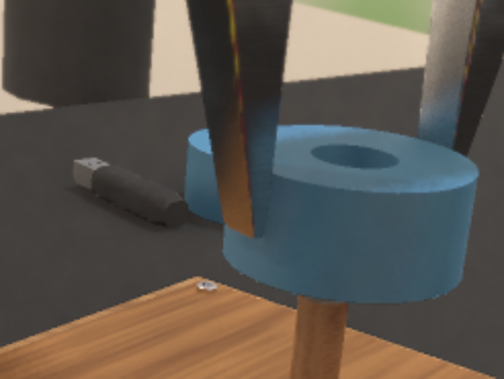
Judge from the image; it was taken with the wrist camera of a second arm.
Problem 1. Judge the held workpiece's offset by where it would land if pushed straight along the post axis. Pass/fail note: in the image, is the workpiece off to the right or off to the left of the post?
Off to the right
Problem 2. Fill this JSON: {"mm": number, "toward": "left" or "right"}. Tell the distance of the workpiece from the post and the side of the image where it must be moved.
{"mm": 3, "toward": "left"}
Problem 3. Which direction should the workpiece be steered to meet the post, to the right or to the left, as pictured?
It should be steered to the left.
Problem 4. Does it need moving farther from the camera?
Yes.
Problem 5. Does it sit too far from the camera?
No.
